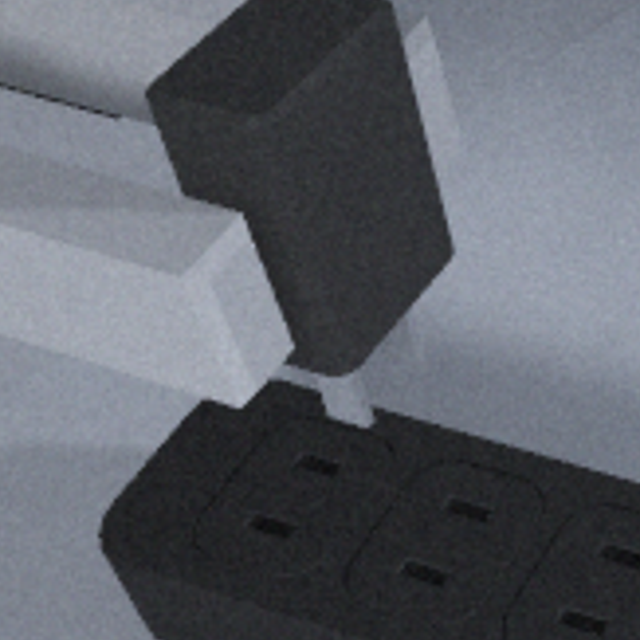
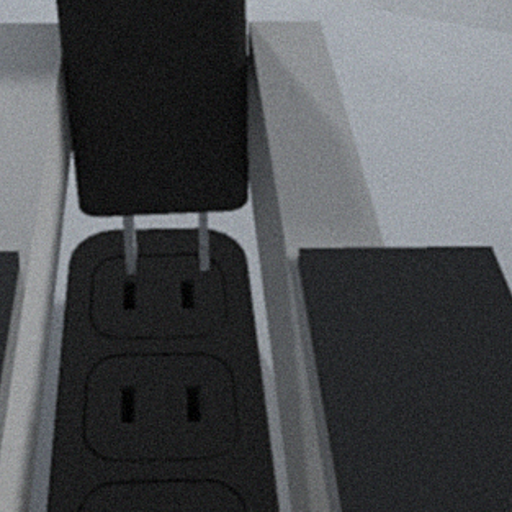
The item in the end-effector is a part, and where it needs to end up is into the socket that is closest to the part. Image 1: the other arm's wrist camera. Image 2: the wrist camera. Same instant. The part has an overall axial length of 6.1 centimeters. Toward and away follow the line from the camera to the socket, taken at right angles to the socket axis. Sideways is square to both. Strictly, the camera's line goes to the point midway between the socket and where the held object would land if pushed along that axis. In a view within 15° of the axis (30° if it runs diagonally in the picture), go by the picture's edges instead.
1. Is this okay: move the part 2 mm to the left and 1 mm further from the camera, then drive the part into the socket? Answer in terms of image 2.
No. Swing the part's back end 3° to the right, pivoting on its bottom. Then make that move, and guide it straight in.
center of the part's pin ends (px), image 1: (379, 388)
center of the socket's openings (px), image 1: (445, 539)
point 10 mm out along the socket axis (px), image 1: (431, 500)
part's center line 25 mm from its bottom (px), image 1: (338, 259)
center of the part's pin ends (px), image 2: (168, 260)
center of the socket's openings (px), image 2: (160, 404)
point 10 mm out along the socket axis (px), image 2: (159, 367)
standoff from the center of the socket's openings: 38 mm
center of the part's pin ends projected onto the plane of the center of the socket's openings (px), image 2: (168, 407)
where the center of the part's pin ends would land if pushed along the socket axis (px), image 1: (436, 546)
